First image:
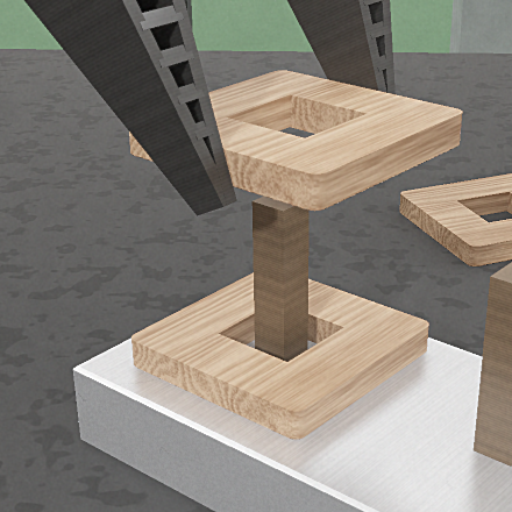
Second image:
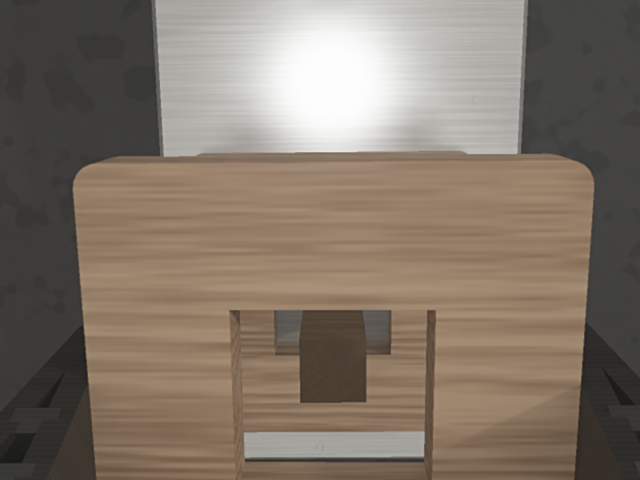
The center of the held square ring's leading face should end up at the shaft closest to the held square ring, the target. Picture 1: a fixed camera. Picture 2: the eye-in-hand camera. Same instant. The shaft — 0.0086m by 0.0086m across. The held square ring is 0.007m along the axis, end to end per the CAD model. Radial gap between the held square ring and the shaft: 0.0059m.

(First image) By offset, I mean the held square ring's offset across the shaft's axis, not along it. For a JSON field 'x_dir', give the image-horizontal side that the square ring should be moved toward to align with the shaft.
left
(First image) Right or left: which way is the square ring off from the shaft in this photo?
It's off to the right.
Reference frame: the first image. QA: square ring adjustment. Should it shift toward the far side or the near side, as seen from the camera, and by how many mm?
Far side, 2.8 mm
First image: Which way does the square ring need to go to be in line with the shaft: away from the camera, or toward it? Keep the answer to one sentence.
It needs to go away from the camera.
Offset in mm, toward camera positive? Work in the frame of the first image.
2.8 mm
